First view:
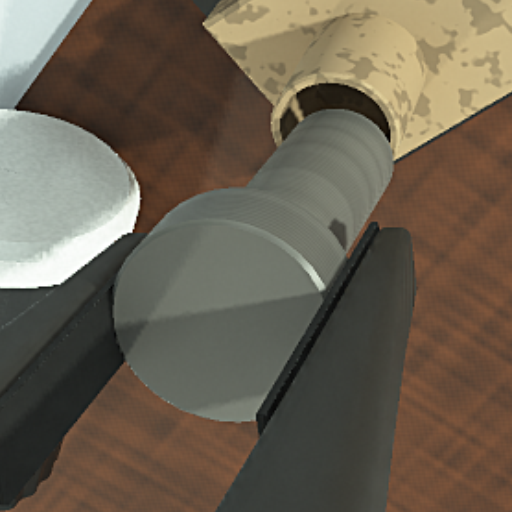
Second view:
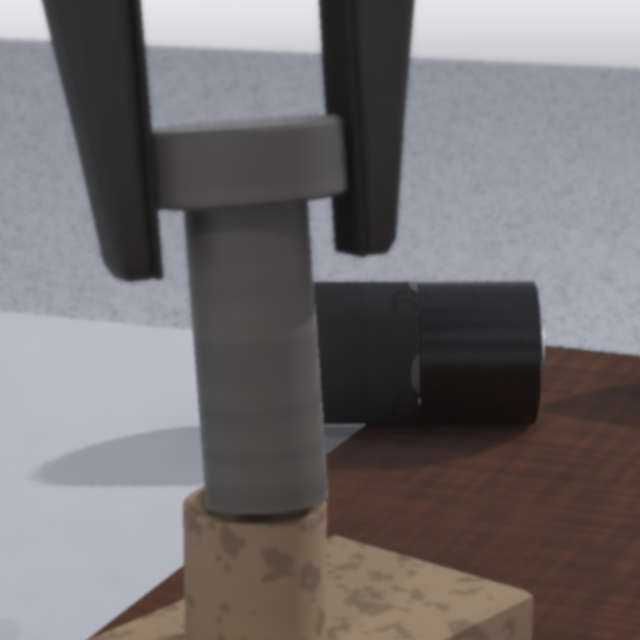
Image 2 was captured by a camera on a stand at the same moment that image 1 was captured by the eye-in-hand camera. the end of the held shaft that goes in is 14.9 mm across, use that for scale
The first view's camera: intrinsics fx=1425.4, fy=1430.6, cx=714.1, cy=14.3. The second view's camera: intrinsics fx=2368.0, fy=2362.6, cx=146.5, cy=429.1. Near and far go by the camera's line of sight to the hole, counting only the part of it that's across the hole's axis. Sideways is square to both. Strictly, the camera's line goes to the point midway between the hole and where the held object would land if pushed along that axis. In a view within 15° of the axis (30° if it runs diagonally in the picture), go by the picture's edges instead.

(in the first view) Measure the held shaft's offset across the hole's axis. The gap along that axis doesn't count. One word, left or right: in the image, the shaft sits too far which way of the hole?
right
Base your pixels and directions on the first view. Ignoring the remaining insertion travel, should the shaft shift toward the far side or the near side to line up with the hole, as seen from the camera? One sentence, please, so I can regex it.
It should shift toward the near side.
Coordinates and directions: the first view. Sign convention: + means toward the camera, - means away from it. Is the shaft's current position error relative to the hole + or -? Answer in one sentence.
The error is -.
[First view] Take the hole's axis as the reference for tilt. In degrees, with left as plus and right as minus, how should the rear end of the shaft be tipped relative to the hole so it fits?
-5°
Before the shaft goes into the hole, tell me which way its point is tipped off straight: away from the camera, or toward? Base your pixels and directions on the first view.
Away
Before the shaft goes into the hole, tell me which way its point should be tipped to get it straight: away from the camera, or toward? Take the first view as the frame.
Toward
